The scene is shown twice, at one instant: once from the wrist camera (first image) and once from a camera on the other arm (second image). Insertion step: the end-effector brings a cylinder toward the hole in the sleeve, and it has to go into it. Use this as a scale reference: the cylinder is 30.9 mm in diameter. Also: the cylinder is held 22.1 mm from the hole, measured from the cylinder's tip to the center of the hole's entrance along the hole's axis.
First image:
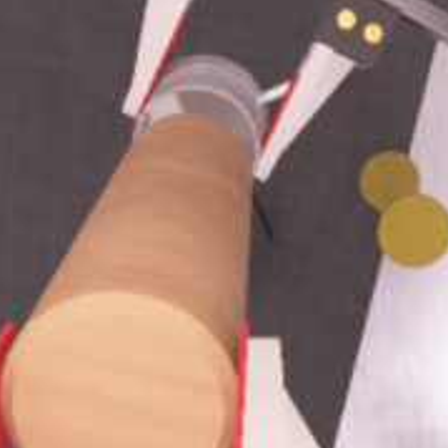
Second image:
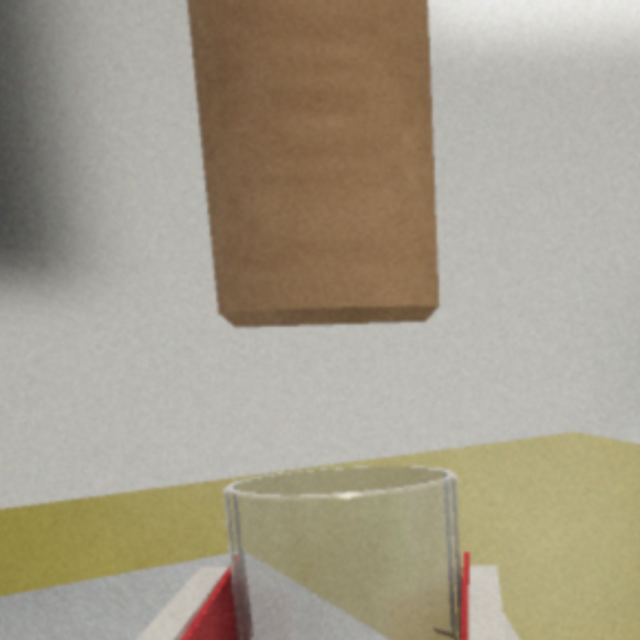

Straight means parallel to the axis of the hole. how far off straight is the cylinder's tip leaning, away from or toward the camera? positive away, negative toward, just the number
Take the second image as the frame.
+4°
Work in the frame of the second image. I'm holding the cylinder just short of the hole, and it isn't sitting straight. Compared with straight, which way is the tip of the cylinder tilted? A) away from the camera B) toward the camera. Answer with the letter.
A
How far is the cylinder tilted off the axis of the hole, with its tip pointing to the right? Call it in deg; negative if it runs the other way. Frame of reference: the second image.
0
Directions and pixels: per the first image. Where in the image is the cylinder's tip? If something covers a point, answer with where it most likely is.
[189, 174]
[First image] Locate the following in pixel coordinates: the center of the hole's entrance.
[196, 149]
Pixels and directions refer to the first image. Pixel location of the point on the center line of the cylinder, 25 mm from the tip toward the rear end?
[180, 204]
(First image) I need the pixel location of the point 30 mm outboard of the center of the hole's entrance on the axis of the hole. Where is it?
[186, 186]
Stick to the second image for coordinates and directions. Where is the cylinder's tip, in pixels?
[331, 324]
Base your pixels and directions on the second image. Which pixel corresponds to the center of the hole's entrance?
[342, 479]
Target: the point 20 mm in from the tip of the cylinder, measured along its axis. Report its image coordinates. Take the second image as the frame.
[321, 173]
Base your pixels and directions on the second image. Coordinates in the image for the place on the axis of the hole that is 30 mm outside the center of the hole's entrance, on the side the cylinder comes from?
[327, 267]
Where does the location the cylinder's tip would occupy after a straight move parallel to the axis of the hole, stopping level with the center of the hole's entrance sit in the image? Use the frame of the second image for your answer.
[342, 479]
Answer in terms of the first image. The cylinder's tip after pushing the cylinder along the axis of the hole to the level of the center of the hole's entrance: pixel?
[196, 148]
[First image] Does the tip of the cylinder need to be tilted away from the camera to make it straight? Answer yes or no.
no
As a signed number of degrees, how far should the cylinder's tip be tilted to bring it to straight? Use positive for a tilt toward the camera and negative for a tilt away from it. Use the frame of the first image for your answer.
+4°
